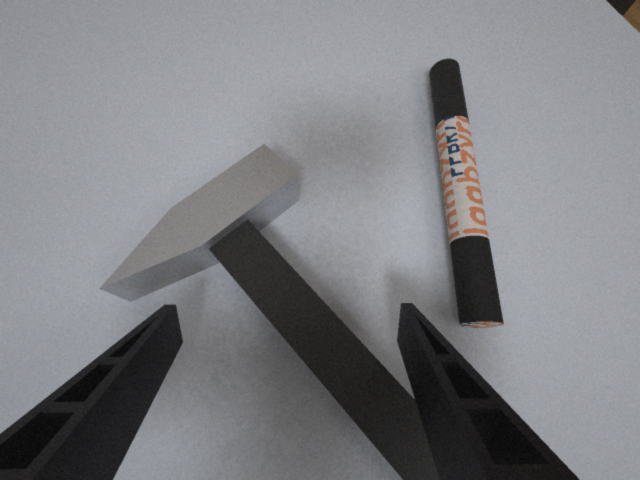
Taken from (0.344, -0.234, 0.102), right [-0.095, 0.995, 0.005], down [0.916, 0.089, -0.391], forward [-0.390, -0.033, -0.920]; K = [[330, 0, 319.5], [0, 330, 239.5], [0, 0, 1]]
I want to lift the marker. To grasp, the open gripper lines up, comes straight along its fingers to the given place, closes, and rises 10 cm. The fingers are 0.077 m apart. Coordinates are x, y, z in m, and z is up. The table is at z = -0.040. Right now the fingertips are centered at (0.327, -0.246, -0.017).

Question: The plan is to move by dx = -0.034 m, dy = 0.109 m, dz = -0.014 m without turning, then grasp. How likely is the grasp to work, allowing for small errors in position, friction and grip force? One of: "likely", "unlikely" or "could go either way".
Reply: unlikely

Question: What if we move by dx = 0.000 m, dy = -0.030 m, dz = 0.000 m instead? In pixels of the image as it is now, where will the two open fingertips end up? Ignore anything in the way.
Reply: (97, 315) and (315, 314)
